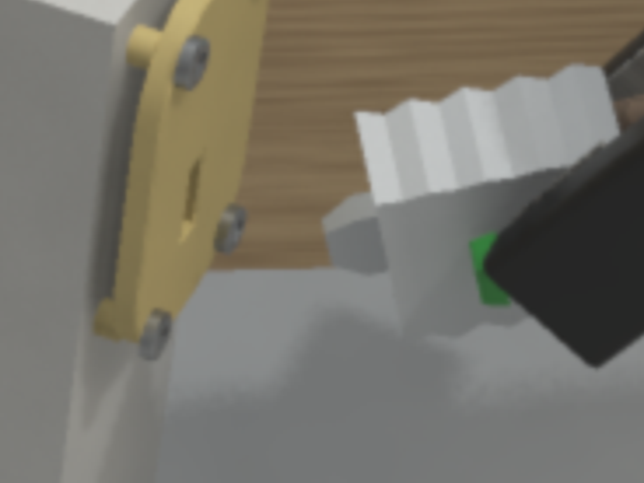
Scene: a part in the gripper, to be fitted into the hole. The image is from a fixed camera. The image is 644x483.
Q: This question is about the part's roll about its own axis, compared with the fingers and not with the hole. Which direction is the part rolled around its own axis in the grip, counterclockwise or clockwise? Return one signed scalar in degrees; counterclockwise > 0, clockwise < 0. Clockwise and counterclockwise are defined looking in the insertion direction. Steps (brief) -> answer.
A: Across its leading end, its midline runs from (325, 235) to (328, 250)
Square in the fingers, that would run from (326, 238) to (327, 247)
So it's rolled about 20° counterclockwise
=> +20
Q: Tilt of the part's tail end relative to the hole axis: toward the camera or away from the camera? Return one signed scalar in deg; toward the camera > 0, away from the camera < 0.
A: -11
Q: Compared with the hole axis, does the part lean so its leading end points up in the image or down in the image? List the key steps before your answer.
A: Leading end at (327, 242)
20 mm back along its center line: (484, 209)
If it were straight, that would be at (476, 292)
The difference has a component of 81.2 px up in the image
At about 7.96 px/mm, that's 81.2 / 7.96 = 10.2 mm
Its tail end leans asin(10.2 / 20) = 31° that way, so its leading end points down in the image
=> Down
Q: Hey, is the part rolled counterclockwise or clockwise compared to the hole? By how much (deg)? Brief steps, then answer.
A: Across its leading end, its midline runs from (325, 235) to (328, 250)
Matched to the hole, that would run from (326, 237) to (328, 248)
So it's rolled about 16° counterclockwise
=> Counterclockwise, 16°
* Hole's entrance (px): (192, 197)
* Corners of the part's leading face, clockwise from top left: (321, 219), (329, 251), (332, 265), (324, 234)
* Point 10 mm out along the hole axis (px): (265, 220)
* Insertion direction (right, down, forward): [-0.88, -0.32, 0.36]
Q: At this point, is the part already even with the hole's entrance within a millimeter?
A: No
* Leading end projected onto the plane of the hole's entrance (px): (189, 197)
